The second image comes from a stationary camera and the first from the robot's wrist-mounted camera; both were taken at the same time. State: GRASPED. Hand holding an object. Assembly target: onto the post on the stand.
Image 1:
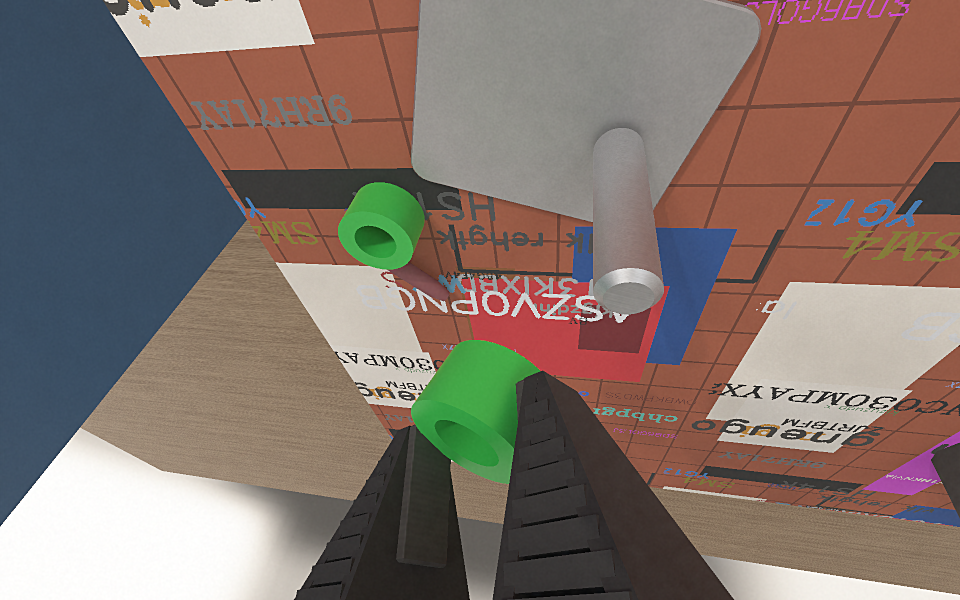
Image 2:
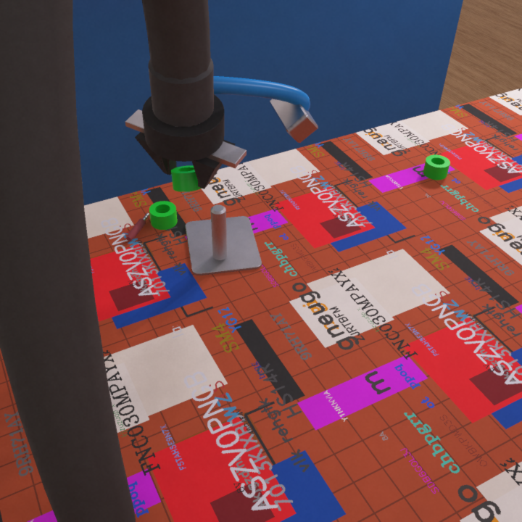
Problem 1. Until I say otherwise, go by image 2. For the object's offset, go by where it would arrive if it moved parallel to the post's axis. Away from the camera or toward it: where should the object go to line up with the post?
Toward it

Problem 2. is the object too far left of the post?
yes

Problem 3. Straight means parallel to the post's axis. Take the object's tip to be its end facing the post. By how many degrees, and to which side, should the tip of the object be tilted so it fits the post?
2.1° to the left

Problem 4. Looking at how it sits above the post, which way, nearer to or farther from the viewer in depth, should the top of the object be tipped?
Toward the viewer

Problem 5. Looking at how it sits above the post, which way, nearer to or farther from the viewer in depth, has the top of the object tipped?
Away from the viewer
